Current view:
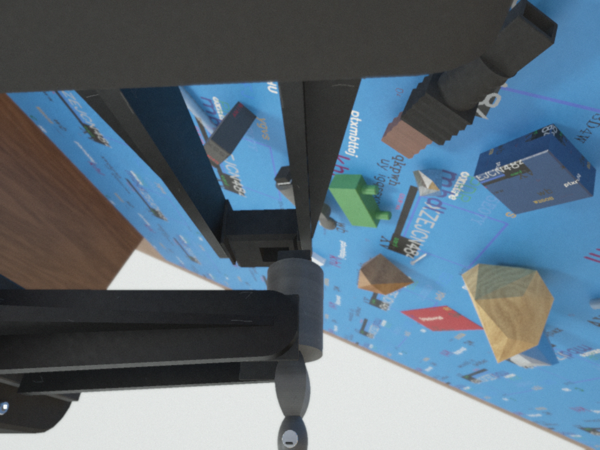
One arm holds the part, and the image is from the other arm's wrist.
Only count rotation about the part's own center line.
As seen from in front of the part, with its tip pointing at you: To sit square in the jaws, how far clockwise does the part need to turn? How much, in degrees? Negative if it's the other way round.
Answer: 0
